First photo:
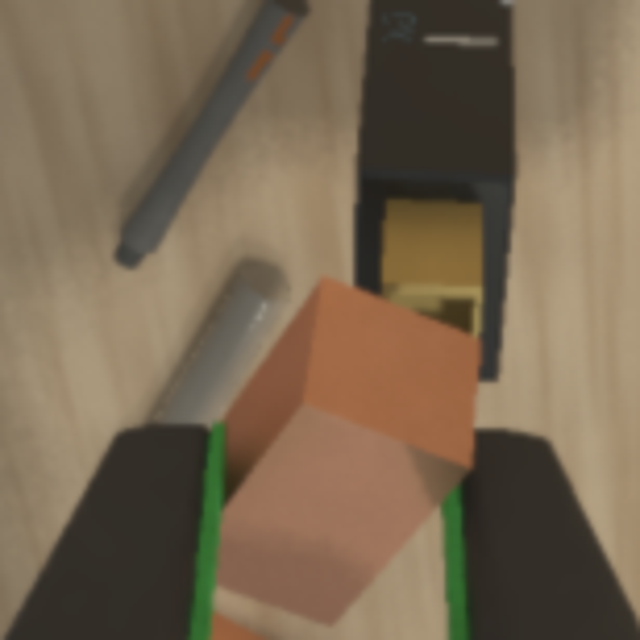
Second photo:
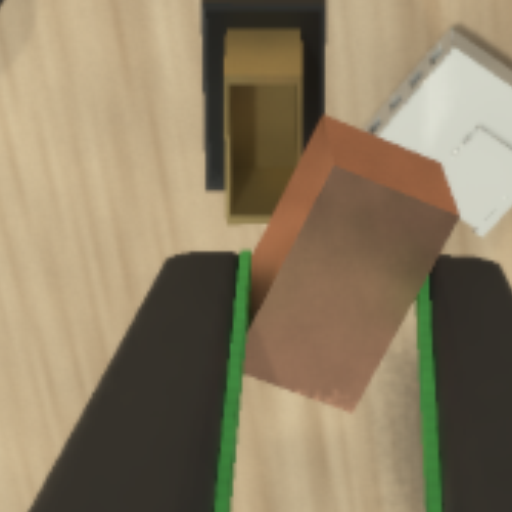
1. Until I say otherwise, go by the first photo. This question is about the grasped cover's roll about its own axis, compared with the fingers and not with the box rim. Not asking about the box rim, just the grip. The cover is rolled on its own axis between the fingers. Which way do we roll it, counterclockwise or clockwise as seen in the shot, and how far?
Counterclockwise, 25°
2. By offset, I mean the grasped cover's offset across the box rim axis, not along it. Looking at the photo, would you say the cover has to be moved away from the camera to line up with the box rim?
Yes
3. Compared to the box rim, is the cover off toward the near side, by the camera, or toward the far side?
Toward the near side, 5 mm.
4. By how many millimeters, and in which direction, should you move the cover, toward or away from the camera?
5 mm away from the camera
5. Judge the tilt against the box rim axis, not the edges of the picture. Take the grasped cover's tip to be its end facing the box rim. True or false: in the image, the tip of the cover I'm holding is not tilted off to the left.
True
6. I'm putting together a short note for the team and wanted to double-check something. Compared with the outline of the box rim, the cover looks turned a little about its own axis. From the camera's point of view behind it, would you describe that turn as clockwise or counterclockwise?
Clockwise
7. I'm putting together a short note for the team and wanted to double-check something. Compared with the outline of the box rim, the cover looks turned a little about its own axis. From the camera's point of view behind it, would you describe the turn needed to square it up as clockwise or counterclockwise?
Counterclockwise
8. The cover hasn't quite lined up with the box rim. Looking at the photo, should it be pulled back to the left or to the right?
It should be pulled back to the right.
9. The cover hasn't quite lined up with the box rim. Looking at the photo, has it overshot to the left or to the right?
It has overshot to the left.
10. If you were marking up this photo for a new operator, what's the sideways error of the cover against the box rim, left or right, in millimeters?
Left, 7 mm
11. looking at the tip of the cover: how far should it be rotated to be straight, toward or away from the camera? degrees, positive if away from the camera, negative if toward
+6°
